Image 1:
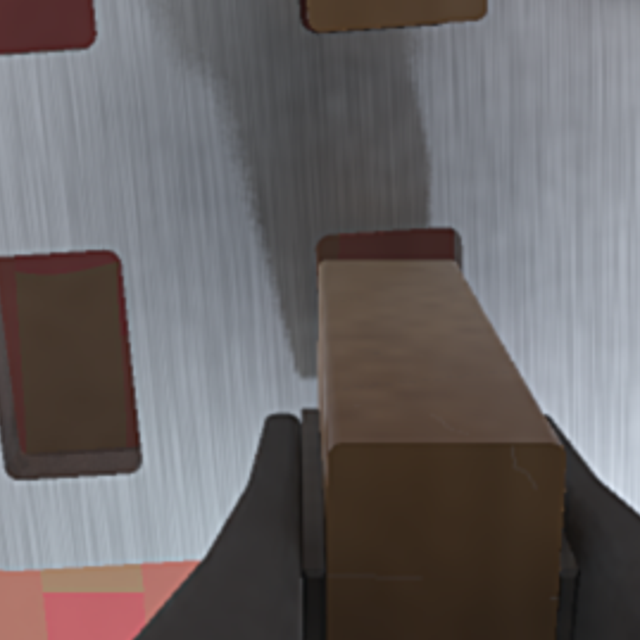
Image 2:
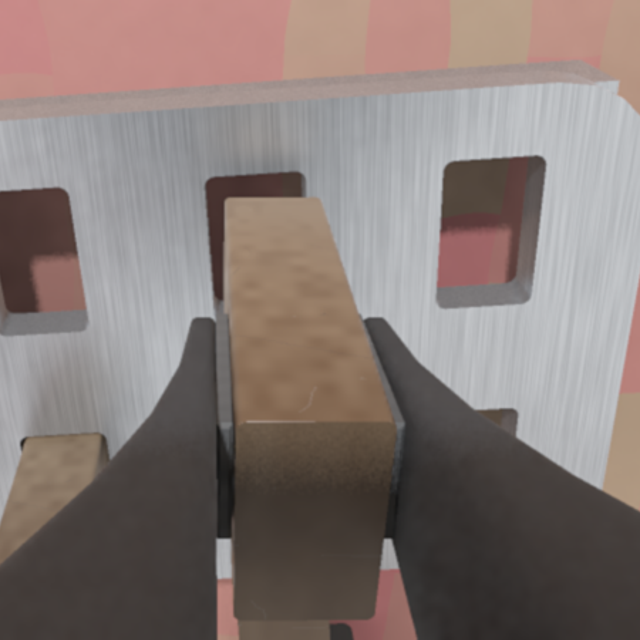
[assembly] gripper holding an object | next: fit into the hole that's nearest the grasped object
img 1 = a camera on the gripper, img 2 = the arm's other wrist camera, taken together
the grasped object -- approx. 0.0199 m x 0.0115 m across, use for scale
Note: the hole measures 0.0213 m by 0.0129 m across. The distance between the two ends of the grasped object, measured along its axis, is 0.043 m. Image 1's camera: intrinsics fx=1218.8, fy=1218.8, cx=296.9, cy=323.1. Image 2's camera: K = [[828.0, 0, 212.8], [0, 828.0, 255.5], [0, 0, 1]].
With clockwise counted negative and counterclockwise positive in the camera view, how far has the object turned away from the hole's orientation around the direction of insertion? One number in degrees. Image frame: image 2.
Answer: -4°
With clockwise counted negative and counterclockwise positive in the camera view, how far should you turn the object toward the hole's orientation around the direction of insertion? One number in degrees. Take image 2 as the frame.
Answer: +4°
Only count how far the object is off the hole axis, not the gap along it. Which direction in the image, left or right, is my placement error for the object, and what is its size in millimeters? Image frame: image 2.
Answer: Right, 1.2 mm
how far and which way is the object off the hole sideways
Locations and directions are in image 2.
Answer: 1.2 mm right
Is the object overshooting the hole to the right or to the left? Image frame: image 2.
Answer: right
